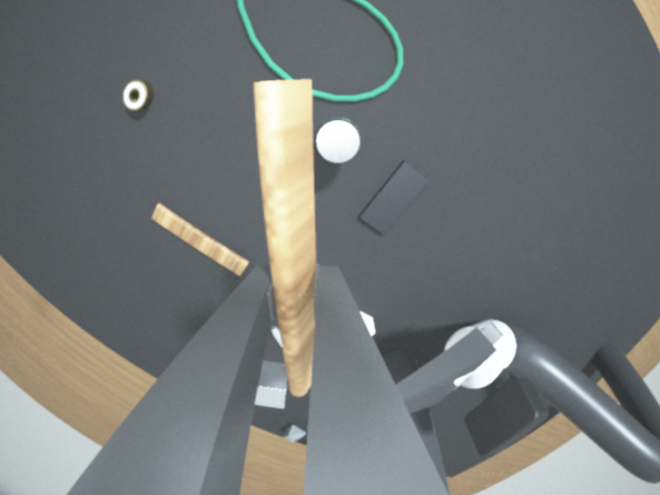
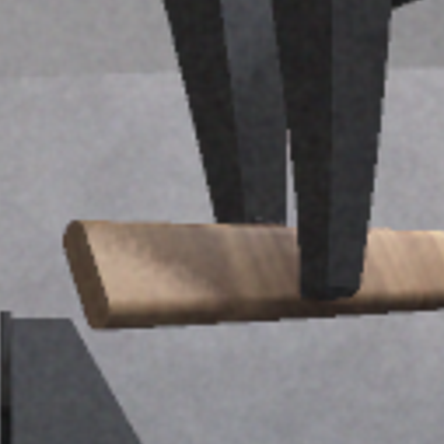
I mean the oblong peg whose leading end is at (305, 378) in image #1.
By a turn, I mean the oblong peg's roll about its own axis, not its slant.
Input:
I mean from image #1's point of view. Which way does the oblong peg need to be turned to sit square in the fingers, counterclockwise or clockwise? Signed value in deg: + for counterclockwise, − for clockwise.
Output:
23

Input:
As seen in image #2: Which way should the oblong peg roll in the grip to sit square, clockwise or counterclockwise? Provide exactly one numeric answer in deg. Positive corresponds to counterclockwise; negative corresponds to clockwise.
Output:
-23

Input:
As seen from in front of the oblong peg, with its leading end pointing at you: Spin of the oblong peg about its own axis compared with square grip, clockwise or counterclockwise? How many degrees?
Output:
counterclockwise, 23°

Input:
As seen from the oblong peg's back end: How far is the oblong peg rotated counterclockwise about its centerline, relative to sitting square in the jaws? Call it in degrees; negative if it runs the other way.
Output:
-23

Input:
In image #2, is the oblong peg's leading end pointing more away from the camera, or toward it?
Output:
toward
